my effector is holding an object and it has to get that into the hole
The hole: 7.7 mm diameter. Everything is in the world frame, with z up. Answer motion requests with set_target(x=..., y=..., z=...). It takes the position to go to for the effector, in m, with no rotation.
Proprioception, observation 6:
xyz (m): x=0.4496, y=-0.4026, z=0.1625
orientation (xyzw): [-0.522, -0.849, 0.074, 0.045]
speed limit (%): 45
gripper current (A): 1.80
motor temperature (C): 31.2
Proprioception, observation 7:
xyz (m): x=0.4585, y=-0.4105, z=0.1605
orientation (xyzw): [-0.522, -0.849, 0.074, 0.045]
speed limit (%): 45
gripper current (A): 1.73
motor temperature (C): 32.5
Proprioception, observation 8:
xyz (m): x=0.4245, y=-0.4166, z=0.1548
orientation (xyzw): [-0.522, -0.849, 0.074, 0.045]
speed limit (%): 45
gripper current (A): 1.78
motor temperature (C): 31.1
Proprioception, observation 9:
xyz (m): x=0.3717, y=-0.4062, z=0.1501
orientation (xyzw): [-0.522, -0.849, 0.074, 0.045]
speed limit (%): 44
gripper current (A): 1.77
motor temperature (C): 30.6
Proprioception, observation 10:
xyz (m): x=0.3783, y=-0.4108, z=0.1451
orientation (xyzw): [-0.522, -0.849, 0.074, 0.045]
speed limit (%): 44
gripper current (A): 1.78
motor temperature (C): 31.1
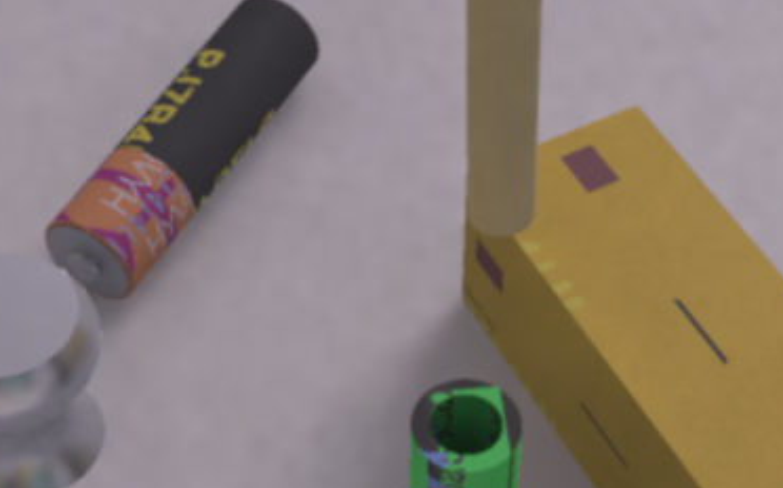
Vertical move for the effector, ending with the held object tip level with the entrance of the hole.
set_target(x=0.3783, y=-0.4108, z=0.1142)
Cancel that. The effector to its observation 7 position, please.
set_target(x=0.4585, y=-0.4105, z=0.1605)
